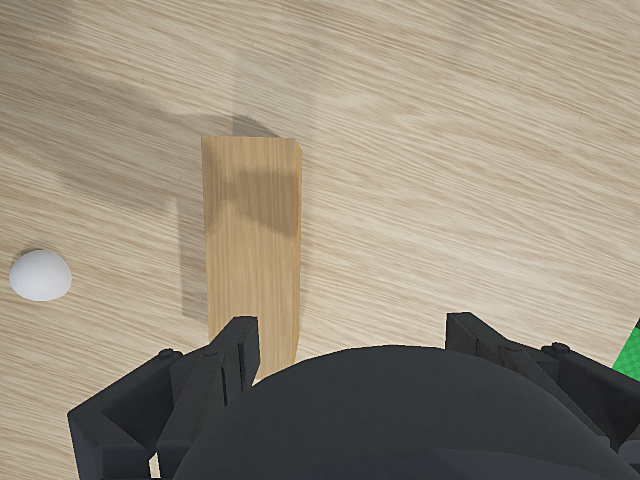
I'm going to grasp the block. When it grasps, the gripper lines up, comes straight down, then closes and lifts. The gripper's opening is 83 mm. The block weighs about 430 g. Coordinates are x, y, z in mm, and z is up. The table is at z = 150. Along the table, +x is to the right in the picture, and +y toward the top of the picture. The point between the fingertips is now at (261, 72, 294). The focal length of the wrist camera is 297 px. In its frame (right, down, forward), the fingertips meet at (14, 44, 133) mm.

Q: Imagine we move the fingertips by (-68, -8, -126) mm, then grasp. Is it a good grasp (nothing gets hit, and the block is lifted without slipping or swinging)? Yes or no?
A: Yes

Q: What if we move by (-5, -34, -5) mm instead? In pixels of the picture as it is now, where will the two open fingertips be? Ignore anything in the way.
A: (253, 398) and (424, 396)

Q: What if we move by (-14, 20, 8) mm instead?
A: (219, 303) and (422, 300)
